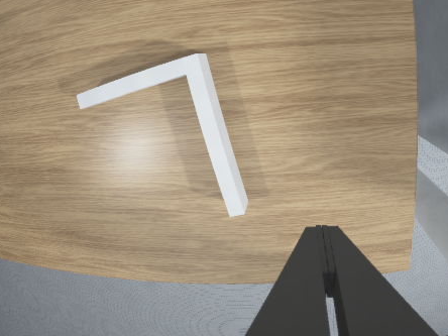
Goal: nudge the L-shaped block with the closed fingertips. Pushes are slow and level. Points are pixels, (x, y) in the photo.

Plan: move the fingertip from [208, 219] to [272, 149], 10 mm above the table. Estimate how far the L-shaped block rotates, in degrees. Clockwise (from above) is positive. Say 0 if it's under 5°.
-32
